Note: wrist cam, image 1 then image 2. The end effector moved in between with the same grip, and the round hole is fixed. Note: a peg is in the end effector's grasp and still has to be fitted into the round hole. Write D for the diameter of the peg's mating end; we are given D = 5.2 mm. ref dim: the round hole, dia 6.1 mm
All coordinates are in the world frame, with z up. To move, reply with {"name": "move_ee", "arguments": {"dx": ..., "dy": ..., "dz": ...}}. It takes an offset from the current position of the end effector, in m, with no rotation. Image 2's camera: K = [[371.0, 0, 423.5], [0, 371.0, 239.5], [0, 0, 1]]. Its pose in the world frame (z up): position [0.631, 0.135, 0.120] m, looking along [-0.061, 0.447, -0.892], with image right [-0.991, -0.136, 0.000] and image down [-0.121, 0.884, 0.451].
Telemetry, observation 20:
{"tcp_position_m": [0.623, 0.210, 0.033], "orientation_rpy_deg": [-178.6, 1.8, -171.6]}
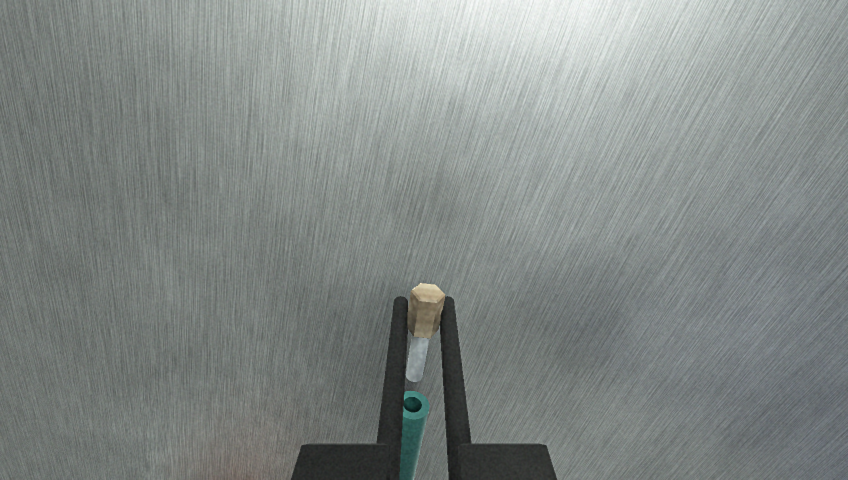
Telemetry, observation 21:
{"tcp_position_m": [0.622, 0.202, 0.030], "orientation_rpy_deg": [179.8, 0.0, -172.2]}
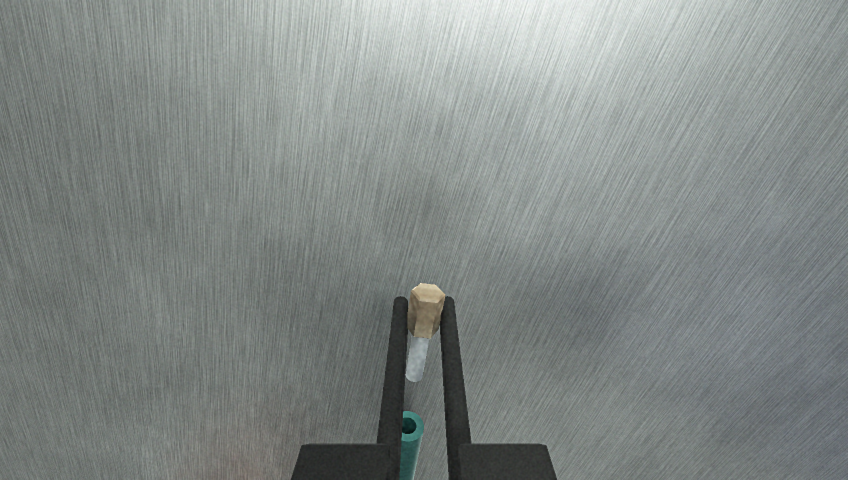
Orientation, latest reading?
[179.8, 0.0, -172.2]

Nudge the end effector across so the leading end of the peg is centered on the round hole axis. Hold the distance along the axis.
{"name": "move_ee", "arguments": {"dx": 0.000, "dy": 0.000, "dz": 0.003}}

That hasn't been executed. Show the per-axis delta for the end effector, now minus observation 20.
[-0.001, -0.008, -0.003]

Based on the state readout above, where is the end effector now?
[0.622, 0.202, 0.030]
